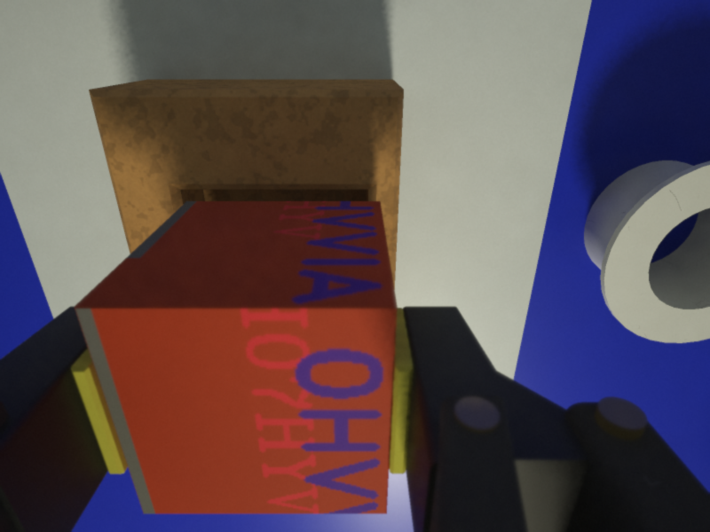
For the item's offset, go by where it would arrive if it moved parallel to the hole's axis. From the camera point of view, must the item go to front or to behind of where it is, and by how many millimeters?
To behind, 2 mm
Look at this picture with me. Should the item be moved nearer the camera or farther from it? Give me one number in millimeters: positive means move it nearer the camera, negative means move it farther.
-2 mm
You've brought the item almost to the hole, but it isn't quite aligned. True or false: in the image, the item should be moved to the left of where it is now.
True
